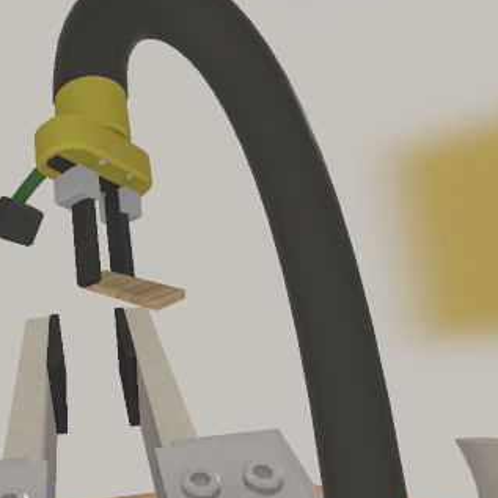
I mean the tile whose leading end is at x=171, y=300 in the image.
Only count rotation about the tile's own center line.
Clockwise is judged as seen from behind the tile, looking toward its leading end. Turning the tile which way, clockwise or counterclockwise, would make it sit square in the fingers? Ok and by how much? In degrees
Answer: counterclockwise, 25°
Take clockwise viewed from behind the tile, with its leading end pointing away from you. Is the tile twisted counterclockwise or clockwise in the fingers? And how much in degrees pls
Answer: clockwise, 25°
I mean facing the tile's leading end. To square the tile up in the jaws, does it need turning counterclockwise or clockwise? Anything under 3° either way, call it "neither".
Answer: clockwise
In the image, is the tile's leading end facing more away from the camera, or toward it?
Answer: toward
